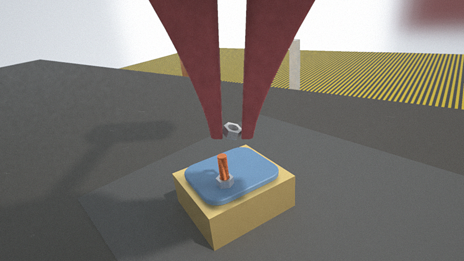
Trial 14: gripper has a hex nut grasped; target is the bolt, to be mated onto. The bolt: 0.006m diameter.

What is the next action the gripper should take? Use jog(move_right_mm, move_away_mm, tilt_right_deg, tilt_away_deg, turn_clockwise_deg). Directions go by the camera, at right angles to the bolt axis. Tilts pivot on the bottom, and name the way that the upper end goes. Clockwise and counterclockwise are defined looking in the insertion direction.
jog(-6.8, 0.5, -21, 8, 0)
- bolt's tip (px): (221,155)
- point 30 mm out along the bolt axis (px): (215,109)
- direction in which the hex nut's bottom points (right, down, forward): [-0.27, 0.82, 0.51]
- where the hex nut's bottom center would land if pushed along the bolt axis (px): (233,154)
